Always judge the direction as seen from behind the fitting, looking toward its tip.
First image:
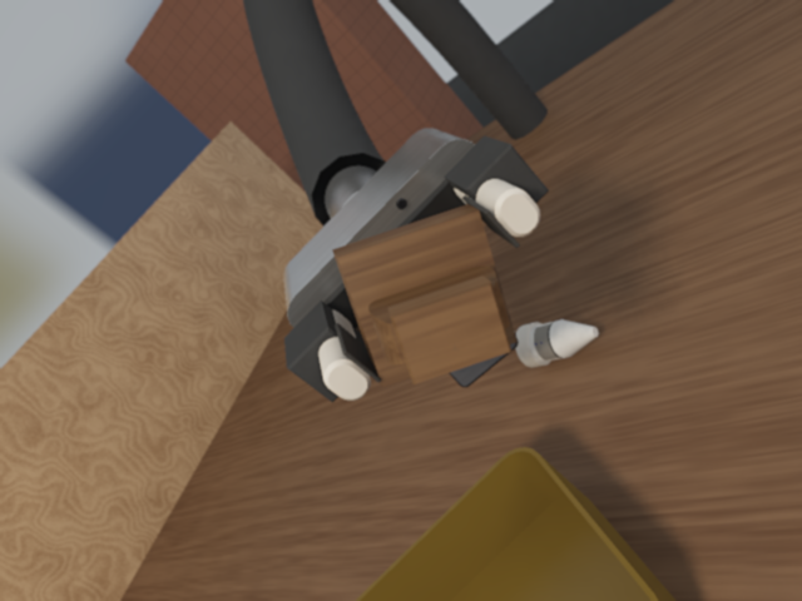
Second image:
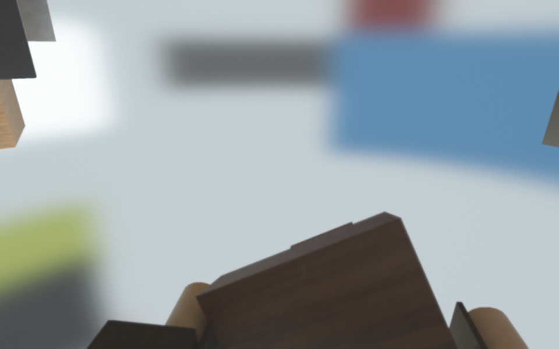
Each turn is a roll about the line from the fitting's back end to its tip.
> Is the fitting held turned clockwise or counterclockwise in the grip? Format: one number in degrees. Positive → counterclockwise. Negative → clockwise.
27.0

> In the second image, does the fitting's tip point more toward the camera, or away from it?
Away

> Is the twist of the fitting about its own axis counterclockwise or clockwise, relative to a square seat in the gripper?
Counterclockwise
